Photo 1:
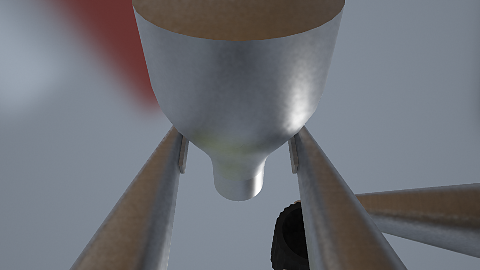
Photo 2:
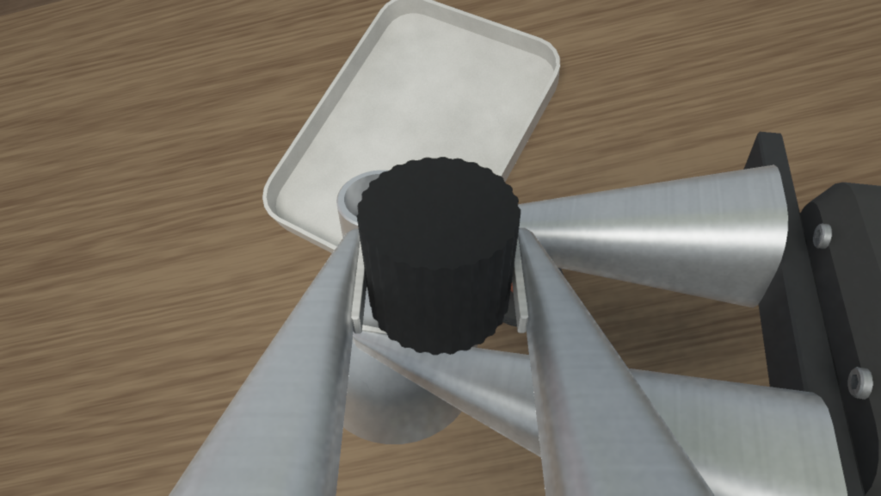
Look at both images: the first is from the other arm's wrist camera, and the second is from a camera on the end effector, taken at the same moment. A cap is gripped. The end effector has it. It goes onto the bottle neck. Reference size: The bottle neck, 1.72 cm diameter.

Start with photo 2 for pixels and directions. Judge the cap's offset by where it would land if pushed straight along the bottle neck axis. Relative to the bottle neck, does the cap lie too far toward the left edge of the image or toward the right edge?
It lies too far toward the right edge.

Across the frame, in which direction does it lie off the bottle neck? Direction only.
right

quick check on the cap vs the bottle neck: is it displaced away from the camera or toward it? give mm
toward the camera, 27.8 mm

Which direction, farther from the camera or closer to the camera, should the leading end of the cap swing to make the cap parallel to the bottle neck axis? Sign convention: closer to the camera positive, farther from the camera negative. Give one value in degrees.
0

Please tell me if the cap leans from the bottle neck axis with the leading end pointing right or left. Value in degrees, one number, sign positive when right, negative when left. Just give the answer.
0
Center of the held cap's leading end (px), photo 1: (311, 232)
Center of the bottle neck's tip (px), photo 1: (238, 180)
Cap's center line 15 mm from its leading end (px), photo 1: (304, 253)
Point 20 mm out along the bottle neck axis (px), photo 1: (238, 211)
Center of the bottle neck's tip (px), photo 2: (379, 196)
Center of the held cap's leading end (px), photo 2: (439, 295)
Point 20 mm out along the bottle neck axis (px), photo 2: (370, 111)
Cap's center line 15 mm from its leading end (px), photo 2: (438, 231)
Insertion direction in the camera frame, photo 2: [0.01, 0.68, 0.73]
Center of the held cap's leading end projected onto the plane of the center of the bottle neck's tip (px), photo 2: (439, 304)
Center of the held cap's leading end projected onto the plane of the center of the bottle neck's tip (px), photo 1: (312, 228)

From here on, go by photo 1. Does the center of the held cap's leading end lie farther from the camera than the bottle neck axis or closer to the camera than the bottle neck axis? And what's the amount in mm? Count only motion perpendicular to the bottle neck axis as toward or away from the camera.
Closer, 13.6 mm

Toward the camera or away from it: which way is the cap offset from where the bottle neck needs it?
Toward
